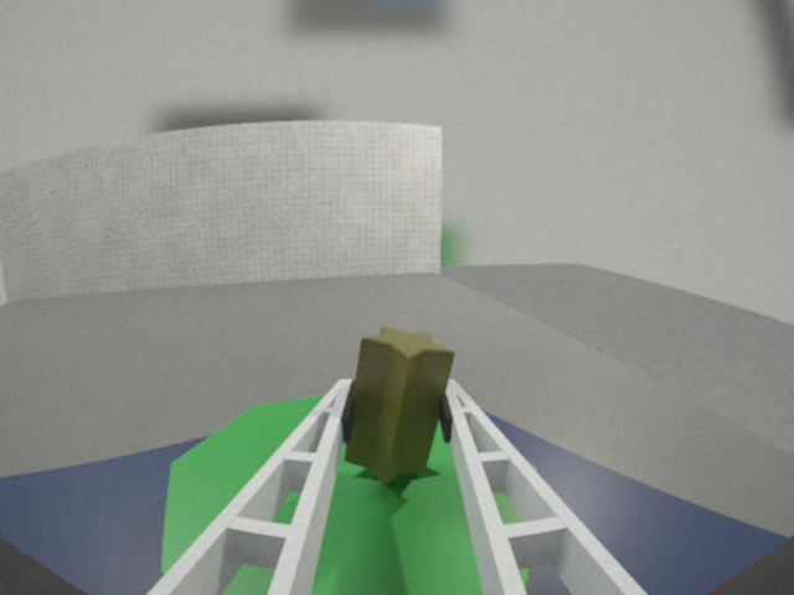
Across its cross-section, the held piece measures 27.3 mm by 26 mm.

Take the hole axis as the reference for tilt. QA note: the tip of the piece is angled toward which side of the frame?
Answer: Left
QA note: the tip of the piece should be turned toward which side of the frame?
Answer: Right
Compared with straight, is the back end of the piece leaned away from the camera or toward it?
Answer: Away from the camera
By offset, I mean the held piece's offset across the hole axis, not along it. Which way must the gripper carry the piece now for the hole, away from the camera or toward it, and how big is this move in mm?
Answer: Away from the camera, 6.9 mm.
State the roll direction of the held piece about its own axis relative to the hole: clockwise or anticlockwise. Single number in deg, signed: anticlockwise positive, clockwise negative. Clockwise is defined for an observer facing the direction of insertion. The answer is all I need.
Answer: -2
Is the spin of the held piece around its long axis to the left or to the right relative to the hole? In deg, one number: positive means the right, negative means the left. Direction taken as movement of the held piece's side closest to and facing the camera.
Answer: -2
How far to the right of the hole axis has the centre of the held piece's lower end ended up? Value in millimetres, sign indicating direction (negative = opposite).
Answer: -4.0
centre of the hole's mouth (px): [396, 467]
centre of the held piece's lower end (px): [384, 460]
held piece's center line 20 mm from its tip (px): [394, 412]
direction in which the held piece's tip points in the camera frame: [-0.17, 0.97, 0.19]
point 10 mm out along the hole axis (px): [396, 446]
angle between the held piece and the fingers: 90°
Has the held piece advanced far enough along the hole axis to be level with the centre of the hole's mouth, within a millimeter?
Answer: no
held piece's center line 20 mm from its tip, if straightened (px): [383, 413]
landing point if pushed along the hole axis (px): [385, 479]
